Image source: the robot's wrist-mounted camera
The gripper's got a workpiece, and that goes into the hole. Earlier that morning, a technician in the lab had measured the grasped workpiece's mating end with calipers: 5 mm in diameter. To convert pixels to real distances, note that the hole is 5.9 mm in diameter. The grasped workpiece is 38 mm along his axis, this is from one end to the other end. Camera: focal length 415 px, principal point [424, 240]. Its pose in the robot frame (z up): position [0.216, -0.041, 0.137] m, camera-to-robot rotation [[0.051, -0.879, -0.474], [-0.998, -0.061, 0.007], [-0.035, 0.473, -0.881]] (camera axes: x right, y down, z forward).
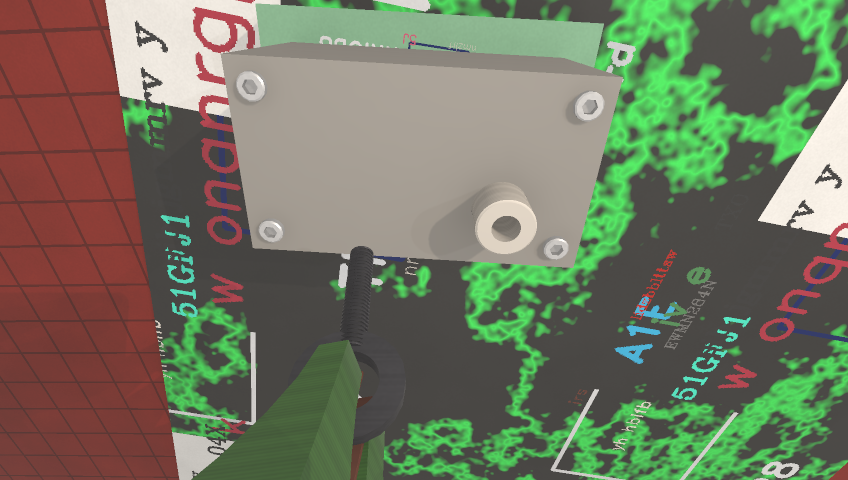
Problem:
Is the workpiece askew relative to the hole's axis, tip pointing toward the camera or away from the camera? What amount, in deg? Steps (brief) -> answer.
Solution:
If it were straight, the workpiece would be seen about 32° from end-on
It's seen about 46° from end-on
Its back end leans 46 - 32 = 14° away from the camera, so its tip points toward the camera
Answer: Toward, 14°
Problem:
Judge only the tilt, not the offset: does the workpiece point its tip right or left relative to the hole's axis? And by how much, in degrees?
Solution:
Left, 4°
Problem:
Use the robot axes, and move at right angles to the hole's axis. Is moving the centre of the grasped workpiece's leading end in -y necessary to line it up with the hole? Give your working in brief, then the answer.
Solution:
Move right ≈ 29.2 mm, along [0.03, -1.00, 0.00]
Move away from the camera ≈ -6.4 mm, along [-1.00, -0.03, 0.00]
y: 29.2 × -1.0 + -6.4 × -0.03 = -29.0 mm
Answer: Yes
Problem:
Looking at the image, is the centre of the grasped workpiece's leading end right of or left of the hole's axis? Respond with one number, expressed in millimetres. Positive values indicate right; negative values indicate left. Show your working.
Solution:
Tip at [362, 253], hole at [506, 229]
Gap along the axis ≈ 0.8 mm
Pushed straight in, it lands at [362, 251]
Its miss has a component of 142.4 px left
Scale that way ≈ 4.87 px/mm
Offset = 142.4 / 4.87 = 29.2 mm
Answer: -29.2
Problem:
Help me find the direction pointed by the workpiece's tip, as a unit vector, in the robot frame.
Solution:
[0.26, 0.08, -0.96]
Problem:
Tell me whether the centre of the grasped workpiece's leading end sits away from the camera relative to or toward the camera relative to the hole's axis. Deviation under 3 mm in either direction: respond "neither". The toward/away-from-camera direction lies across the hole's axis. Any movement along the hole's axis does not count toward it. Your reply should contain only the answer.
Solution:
Away
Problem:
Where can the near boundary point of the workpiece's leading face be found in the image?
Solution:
[361, 245]
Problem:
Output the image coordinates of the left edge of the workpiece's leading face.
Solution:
[350, 253]
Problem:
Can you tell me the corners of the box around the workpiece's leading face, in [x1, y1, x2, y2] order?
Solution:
[350, 245, 373, 261]
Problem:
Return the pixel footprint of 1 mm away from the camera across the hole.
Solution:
4.5
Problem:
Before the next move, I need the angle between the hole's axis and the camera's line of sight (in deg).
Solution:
28°
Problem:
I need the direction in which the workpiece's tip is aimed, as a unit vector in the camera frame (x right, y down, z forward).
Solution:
[-0.03, -0.69, 0.73]
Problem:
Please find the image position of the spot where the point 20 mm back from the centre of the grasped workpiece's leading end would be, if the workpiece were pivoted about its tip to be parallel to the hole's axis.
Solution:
[342, 314]
